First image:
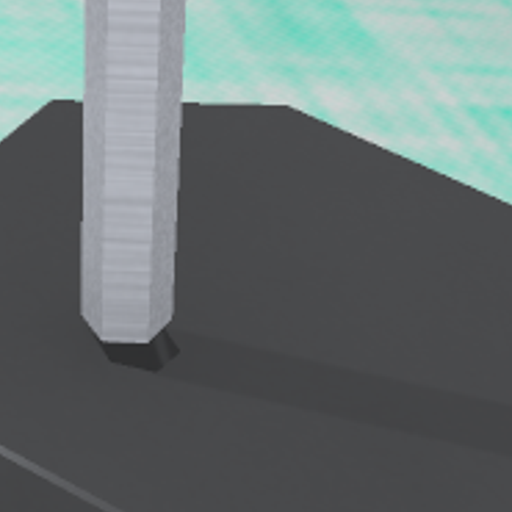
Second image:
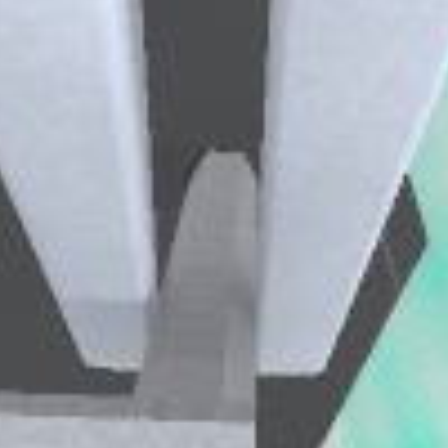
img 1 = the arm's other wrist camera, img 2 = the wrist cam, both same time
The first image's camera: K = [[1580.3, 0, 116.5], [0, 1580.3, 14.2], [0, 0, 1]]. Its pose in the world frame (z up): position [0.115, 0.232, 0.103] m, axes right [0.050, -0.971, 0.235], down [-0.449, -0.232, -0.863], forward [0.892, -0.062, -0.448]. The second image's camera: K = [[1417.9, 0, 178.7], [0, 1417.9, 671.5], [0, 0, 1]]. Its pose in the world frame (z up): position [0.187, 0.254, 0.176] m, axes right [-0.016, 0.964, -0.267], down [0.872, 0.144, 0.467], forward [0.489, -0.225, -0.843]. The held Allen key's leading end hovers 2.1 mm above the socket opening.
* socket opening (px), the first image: (135, 341)
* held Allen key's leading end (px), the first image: (126, 320)
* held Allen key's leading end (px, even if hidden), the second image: (224, 182)
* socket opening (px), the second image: (217, 182)
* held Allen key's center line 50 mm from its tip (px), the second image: (207, 301)
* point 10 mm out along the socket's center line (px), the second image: (192, 200)
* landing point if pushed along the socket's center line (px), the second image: (229, 178)
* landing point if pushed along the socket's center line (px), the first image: (120, 341)

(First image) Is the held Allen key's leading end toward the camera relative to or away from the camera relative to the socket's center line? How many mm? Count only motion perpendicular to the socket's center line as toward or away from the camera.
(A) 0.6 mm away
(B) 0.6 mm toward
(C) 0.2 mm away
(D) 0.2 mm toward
B

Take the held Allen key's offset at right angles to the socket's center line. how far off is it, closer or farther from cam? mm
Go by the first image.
closer, 0.6 mm

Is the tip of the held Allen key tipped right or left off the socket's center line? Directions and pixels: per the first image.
right

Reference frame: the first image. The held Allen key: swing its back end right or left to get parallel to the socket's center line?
right

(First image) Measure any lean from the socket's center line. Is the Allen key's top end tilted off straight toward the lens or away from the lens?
Toward the lens, 3 degrees.

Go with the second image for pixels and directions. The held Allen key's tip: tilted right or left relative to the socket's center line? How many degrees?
left, 12 degrees

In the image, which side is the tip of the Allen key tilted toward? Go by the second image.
Left
